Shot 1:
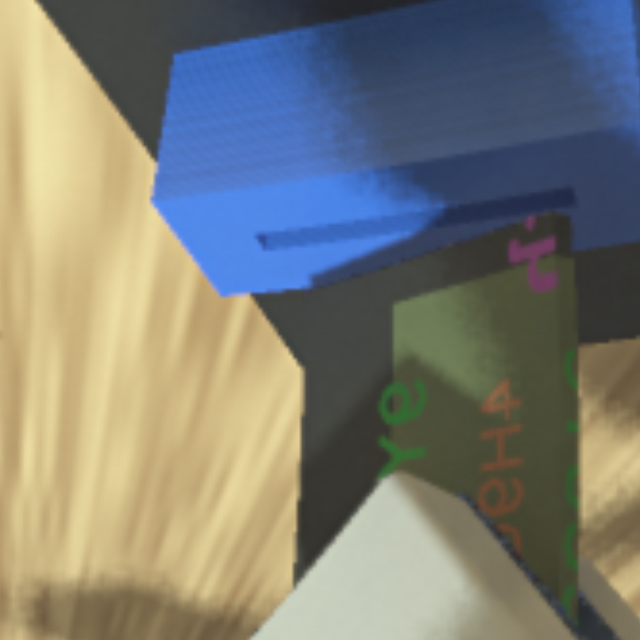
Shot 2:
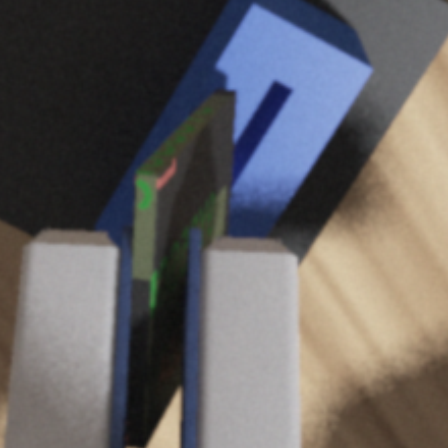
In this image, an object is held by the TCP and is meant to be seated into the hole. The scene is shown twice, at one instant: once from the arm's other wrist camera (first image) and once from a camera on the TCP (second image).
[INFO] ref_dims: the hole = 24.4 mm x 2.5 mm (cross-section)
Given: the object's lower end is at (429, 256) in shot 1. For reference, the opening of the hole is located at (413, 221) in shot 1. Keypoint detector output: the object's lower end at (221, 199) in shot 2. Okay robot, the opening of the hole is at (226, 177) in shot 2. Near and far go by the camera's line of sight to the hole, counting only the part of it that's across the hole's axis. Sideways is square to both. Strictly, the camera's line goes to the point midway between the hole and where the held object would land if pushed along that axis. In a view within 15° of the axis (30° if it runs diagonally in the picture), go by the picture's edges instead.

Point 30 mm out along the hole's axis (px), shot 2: (237, 320)
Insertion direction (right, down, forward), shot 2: [0.01, -0.27, 0.96]
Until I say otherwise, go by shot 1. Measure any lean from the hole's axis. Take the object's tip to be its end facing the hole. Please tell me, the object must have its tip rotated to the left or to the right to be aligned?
To the right.
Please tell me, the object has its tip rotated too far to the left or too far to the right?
Too far to the left.
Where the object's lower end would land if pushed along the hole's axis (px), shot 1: (431, 219)
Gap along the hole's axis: 3.0 mm
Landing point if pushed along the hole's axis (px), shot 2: (220, 187)
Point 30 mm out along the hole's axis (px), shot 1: (371, 631)
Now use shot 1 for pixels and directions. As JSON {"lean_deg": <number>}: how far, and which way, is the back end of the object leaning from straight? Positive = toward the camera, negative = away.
{"lean_deg": -14.6}
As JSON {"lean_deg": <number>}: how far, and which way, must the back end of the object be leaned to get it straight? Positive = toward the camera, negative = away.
{"lean_deg": 14.6}
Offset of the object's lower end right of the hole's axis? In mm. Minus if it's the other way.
1.3
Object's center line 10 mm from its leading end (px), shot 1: (430, 397)
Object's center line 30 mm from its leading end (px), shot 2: (146, 305)
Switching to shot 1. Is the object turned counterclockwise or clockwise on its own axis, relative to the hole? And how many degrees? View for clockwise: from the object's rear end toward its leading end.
Counterclockwise, 26.9°
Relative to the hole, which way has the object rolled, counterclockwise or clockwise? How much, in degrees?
Counterclockwise, 26.9°
